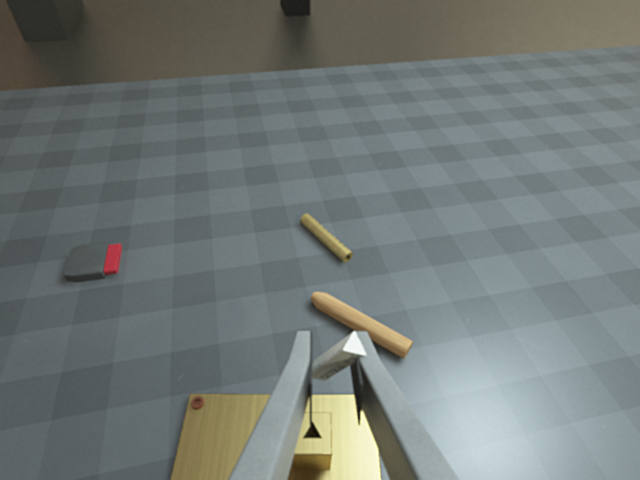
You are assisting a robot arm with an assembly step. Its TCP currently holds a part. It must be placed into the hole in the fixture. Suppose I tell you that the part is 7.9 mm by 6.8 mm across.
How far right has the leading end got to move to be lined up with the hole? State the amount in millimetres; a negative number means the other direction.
-0.2
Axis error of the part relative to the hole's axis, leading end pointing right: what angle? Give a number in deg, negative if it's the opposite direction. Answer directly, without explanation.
-25
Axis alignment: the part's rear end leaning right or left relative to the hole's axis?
right
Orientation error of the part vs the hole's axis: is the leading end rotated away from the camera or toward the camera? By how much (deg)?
away, 9°
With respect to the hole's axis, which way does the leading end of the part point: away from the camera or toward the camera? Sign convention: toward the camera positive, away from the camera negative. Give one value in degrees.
-9
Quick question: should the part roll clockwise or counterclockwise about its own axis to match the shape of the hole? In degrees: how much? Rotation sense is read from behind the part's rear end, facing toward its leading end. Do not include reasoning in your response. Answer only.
0°
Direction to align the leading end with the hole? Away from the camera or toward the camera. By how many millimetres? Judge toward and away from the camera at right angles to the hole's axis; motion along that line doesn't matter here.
0.0 mm
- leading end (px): (314, 372)
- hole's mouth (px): (312, 432)
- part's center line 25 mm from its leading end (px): (351, 347)
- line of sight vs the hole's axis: 21°
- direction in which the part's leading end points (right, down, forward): [-0.45, 0.52, 0.72]
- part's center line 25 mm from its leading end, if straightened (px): (316, 331)
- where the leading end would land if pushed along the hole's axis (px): (313, 432)
